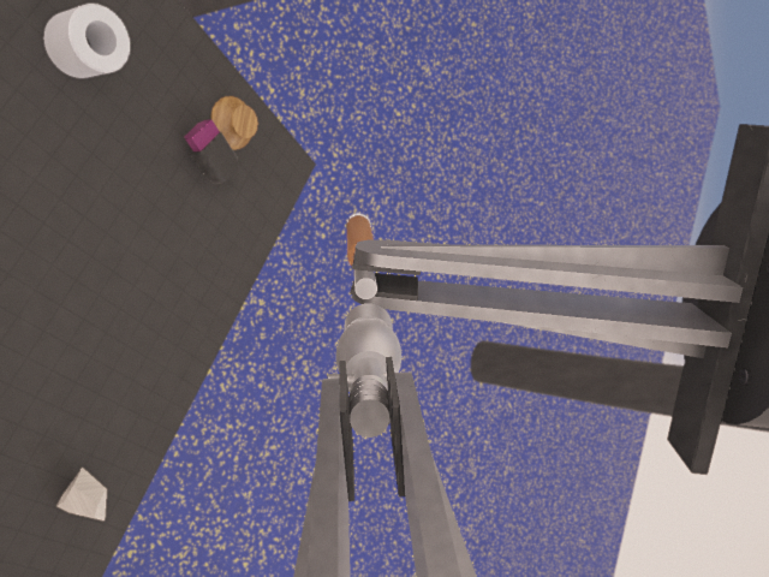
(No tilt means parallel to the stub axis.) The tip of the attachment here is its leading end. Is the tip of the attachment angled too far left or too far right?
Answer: Too far right
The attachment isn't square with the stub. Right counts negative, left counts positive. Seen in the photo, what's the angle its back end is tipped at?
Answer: 2°
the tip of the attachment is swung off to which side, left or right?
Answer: right
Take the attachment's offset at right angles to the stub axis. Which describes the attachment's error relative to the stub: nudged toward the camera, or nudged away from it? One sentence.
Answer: It's nudged away from the camera.
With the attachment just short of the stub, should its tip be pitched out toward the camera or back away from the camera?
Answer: Back away from the camera
